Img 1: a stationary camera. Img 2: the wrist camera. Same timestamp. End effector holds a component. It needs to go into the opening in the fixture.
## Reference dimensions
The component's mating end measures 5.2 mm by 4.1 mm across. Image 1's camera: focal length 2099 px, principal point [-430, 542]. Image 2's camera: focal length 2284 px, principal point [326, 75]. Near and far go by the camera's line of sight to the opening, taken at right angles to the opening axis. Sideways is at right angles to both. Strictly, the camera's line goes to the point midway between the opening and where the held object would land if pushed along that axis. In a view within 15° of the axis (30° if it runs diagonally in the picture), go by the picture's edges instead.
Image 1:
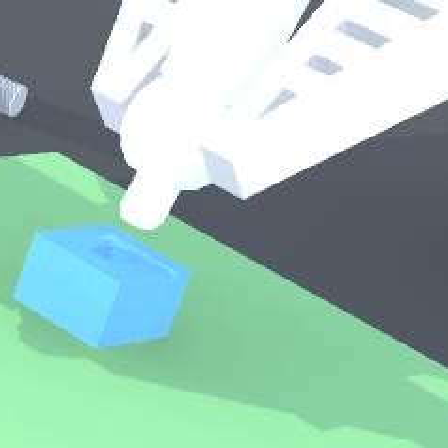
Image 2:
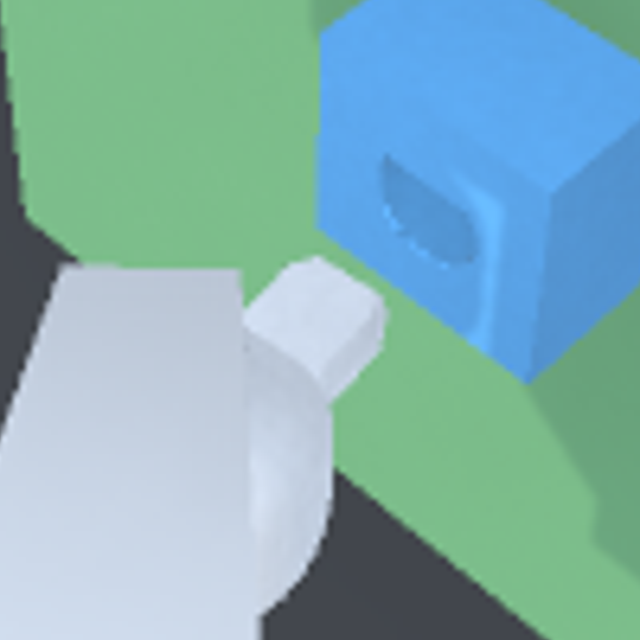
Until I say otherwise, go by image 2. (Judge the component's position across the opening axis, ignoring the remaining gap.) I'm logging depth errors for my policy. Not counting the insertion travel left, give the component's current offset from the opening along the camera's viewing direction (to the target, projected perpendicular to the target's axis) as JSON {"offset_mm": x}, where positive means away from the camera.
{"offset_mm": 1.4}

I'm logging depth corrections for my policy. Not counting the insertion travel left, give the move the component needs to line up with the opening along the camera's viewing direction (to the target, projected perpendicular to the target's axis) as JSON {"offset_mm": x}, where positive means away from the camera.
{"offset_mm": -1.4}

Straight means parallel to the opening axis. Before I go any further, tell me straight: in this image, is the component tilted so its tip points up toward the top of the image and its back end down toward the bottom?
Yes

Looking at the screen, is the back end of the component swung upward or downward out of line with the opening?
downward

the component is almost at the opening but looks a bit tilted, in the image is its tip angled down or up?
its tip is angled up.
